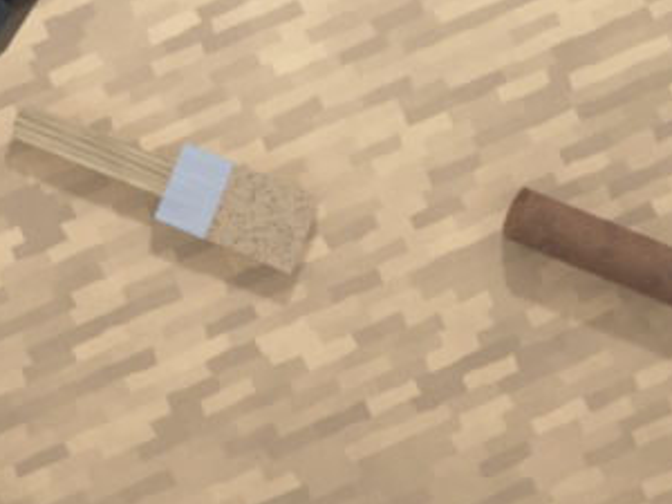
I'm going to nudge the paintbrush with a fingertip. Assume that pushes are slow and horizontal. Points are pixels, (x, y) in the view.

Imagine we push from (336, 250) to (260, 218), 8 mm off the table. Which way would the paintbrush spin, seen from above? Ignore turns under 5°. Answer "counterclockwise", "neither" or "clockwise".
neither

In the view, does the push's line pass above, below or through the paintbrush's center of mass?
Through it

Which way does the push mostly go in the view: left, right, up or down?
left
